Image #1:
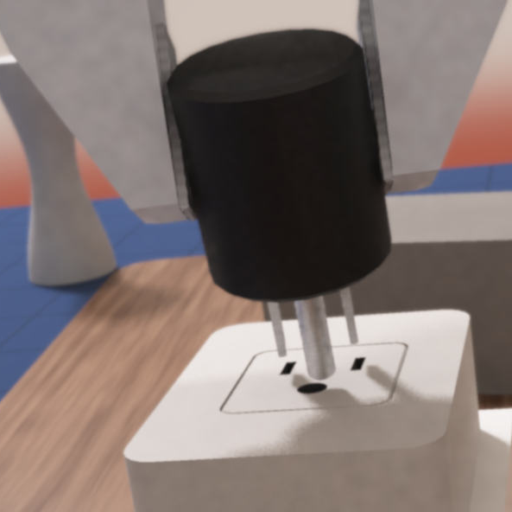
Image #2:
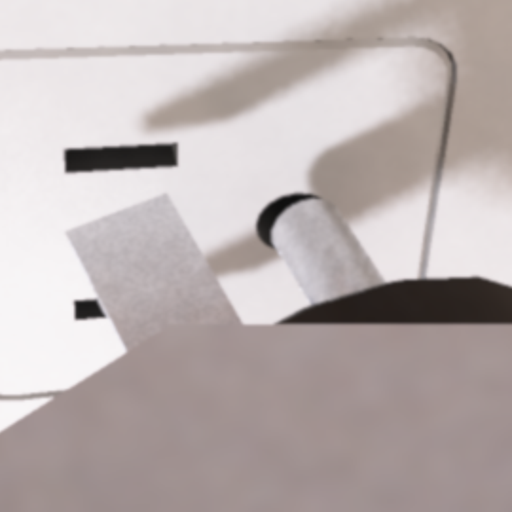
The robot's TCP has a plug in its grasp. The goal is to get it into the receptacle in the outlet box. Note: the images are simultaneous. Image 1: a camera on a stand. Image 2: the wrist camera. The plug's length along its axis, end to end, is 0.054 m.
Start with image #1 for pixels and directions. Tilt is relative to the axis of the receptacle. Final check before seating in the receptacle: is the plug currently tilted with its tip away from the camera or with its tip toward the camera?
It is tilted with its tip 11° away from the camera.
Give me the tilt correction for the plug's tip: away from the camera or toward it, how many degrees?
Toward the camera, 11°
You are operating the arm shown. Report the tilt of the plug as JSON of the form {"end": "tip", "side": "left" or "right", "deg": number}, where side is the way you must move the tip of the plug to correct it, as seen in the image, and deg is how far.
{"end": "tip", "side": "left", "deg": 3}
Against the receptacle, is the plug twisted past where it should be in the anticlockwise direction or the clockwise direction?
anticlockwise
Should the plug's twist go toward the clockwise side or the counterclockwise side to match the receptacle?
clockwise
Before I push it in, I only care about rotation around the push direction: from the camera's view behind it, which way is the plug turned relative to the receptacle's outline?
Counterclockwise
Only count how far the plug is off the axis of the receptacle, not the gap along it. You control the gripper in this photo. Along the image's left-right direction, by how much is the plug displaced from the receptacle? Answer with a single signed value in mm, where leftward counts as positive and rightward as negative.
-1 mm
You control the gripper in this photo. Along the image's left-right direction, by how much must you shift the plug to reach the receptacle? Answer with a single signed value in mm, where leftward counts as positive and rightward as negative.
+1 mm
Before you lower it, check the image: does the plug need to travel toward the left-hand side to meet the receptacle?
Yes
